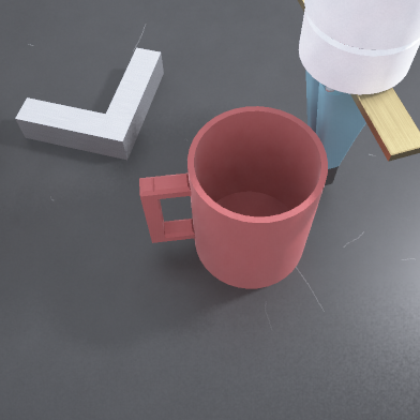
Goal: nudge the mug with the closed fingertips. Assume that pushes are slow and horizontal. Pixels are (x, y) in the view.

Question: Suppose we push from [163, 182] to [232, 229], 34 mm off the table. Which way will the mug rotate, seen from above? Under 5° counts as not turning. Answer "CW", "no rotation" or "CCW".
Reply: CCW
